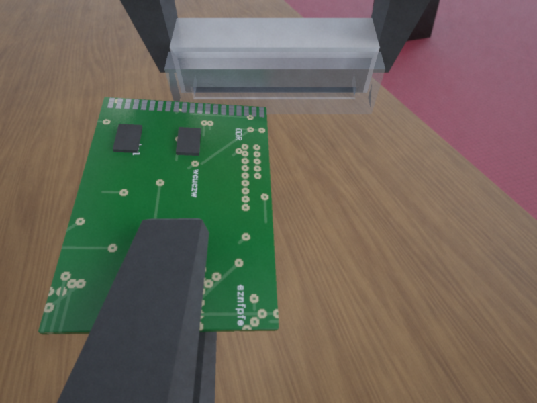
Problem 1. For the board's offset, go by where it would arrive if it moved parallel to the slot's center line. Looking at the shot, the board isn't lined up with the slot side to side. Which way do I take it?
Right
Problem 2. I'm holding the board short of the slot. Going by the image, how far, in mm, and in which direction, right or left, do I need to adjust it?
22.4 mm, right
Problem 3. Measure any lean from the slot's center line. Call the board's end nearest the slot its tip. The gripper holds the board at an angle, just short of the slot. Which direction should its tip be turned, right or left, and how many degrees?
Right, 3 degrees
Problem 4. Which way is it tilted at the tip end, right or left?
left
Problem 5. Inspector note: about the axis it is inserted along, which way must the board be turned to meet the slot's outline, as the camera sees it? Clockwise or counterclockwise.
counterclockwise
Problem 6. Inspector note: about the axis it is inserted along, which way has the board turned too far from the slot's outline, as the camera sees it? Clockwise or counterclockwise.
clockwise
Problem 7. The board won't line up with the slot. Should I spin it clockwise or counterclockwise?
Spin it 7° counterclockwise.
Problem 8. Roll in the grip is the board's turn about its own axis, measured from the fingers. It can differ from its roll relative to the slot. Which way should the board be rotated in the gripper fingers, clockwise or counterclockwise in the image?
Counterclockwise
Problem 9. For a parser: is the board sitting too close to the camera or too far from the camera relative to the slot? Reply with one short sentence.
It is too far from the camera.
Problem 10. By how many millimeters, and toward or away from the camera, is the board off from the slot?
4.0 mm away from the camera.
